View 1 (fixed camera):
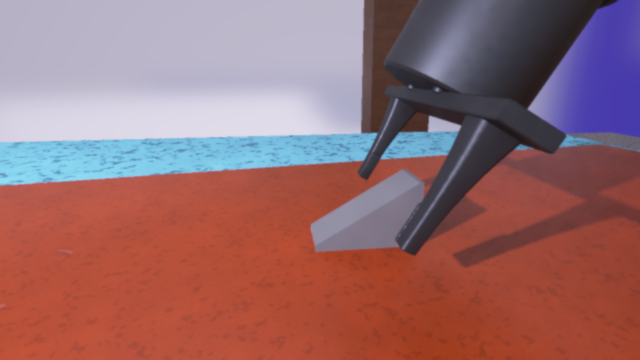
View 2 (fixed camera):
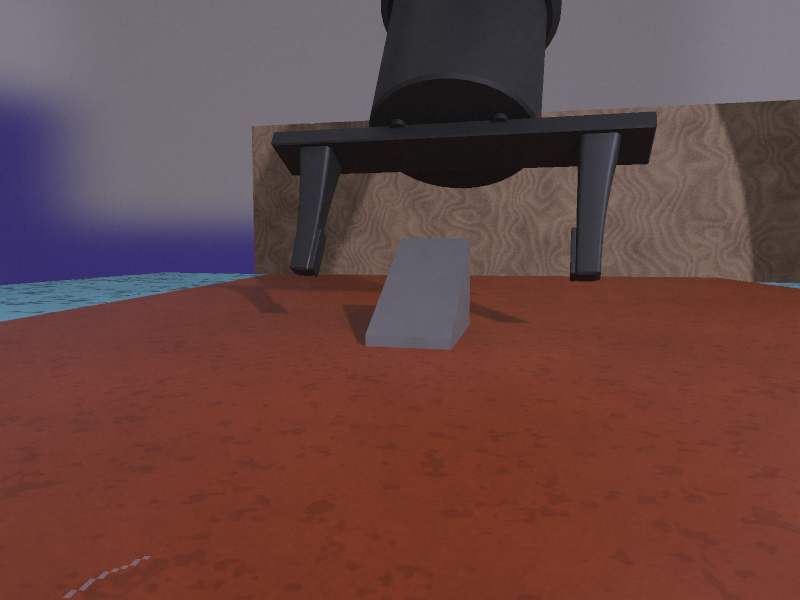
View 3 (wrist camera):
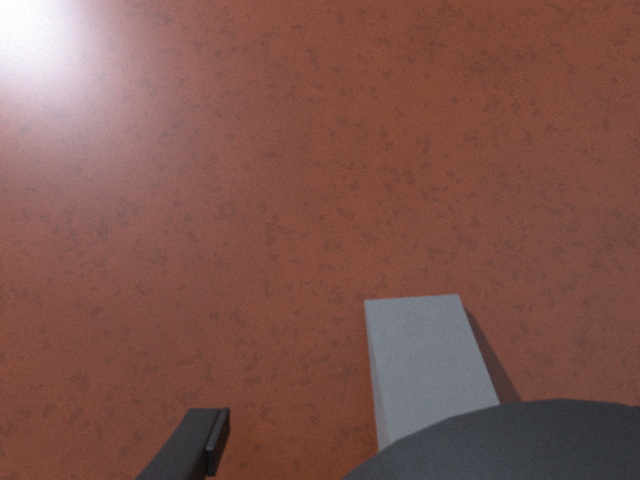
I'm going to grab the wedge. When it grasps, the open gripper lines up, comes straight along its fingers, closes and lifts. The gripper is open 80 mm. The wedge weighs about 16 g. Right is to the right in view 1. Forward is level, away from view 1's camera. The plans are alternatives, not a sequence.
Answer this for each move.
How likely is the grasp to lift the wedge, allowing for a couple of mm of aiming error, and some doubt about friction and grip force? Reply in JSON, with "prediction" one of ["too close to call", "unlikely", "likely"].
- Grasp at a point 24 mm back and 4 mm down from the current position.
{"prediction": "too close to call"}
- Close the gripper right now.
{"prediction": "likely"}
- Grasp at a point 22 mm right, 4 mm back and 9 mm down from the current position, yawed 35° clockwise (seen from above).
{"prediction": "unlikely"}
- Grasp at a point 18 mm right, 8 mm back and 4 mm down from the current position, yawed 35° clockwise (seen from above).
{"prediction": "unlikely"}
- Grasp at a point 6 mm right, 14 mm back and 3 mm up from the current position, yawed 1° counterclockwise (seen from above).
{"prediction": "likely"}
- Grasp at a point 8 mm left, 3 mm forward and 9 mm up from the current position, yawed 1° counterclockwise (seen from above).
{"prediction": "unlikely"}
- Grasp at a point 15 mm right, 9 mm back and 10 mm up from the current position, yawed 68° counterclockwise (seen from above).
{"prediction": "unlikely"}
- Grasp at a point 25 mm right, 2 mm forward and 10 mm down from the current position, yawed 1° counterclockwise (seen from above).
{"prediction": "unlikely"}
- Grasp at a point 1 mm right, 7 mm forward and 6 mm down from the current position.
{"prediction": "likely"}
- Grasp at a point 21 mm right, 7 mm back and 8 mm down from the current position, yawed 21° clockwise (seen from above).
{"prediction": "unlikely"}
